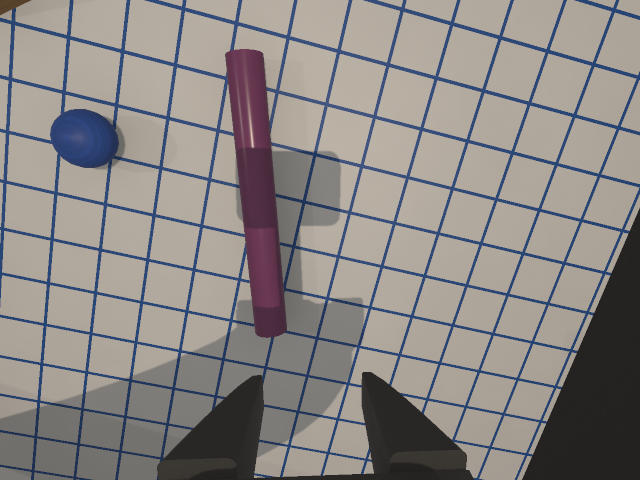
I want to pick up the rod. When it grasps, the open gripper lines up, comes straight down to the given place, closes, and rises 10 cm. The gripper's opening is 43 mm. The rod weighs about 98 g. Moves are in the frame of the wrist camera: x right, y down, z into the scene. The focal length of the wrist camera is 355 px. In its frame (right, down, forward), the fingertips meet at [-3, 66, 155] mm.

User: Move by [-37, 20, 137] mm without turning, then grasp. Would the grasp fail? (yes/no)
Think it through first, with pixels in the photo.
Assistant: Open fingertips: [245, 344] and [297, 342]
Their height above the table: 13 mm
Way in: clear.
Between the pads: nothing. They close 3 mm to the side of it.
Answer: yes

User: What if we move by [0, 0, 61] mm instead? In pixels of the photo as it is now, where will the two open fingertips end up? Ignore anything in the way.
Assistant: [279, 348] and [349, 347]

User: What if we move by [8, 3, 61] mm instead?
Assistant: [292, 354] and [362, 352]

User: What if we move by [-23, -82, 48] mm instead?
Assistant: [236, 211] and [311, 210]

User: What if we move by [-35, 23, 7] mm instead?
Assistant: [187, 436] and [282, 433]

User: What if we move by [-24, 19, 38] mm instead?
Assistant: [230, 397] and [309, 394]

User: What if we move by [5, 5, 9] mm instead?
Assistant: [276, 393] and [369, 390]
